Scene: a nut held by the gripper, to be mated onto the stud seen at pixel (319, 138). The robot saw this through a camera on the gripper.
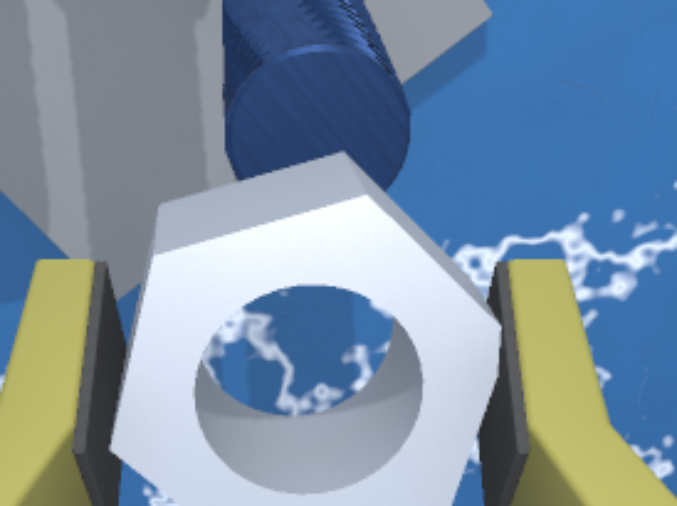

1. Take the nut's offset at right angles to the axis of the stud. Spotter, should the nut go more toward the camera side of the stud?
Yes
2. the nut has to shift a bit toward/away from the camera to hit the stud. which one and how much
toward, 18 mm
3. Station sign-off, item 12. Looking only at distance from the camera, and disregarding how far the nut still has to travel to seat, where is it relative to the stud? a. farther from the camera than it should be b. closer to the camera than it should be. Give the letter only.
a
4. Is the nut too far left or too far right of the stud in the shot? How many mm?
Left, 7 mm
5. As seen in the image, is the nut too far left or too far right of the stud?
Too far left
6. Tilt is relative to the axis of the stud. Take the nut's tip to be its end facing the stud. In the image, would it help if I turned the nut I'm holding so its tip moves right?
Yes
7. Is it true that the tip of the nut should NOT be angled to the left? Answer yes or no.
yes
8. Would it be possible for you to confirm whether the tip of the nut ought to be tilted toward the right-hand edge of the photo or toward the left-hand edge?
It ought to be tilted toward the right-hand edge.
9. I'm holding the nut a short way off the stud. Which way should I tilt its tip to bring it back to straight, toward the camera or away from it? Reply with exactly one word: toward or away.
toward
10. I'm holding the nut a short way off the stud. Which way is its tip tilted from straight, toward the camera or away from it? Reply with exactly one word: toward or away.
away
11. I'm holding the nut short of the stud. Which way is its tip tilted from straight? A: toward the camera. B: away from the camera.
B
